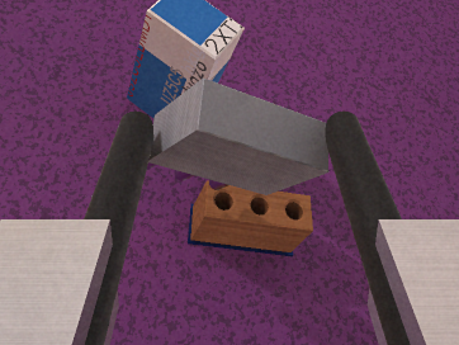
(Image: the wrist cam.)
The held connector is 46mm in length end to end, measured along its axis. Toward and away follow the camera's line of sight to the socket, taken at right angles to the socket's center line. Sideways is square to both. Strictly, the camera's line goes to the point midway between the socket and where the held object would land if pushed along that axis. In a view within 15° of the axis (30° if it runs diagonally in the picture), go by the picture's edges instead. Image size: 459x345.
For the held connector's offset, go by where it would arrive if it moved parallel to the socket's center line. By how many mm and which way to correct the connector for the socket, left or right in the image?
26 mm right

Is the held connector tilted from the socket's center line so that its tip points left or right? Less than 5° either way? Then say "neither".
Left

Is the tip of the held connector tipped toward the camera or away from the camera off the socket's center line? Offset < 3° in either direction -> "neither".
neither

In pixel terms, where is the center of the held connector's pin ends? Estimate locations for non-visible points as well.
(181, 172)

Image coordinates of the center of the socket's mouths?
(260, 205)

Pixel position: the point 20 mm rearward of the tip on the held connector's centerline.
(214, 155)

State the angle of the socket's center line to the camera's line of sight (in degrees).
30°

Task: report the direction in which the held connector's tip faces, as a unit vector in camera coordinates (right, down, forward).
[-0.52, 0.41, 0.75]

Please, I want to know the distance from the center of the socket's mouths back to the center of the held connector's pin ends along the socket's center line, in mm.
11 mm

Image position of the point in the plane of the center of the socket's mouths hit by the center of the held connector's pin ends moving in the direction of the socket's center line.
(173, 189)
